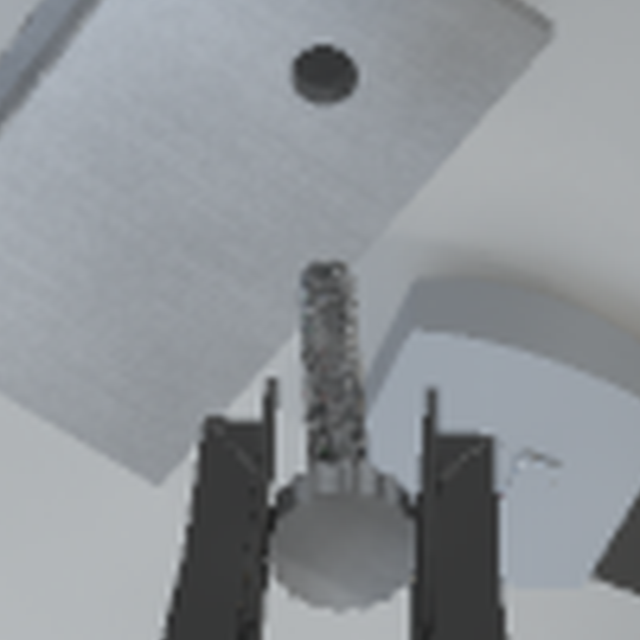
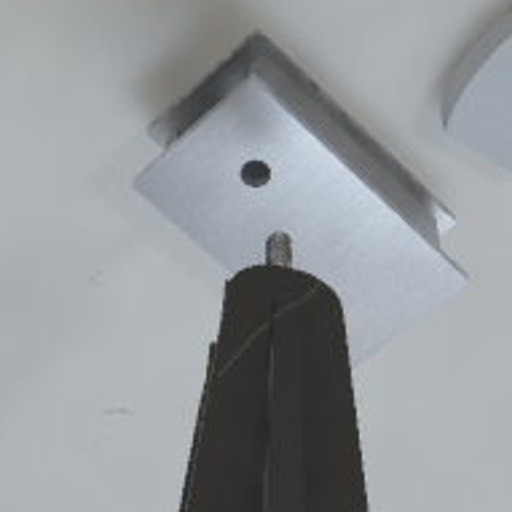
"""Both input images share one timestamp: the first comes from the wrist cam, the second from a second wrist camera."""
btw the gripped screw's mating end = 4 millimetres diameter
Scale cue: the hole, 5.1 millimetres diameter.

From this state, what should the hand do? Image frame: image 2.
Tilt the gripped screw's tail end 4.7° further from the camera, pivoting on its tip. Shift the gripped screw 4.3 mm to the left and 0.7 mm further from the camera. Then push it straight in.
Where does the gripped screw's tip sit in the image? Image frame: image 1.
[326, 280]
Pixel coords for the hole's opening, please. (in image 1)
[324, 75]
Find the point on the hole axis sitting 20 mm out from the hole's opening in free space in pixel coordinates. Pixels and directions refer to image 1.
[310, 217]
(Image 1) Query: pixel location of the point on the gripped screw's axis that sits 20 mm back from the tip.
[337, 452]
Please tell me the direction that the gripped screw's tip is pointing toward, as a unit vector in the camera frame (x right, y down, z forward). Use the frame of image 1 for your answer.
[0.01, -0.57, 0.82]
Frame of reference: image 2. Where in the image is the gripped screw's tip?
[279, 242]
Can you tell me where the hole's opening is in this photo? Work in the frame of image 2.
[255, 173]
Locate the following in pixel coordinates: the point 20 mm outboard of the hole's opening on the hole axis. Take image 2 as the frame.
[250, 239]
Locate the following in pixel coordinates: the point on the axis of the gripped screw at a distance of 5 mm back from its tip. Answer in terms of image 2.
[278, 258]
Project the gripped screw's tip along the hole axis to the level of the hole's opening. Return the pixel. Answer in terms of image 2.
[282, 172]
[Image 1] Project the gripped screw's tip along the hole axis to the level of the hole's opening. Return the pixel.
[339, 124]
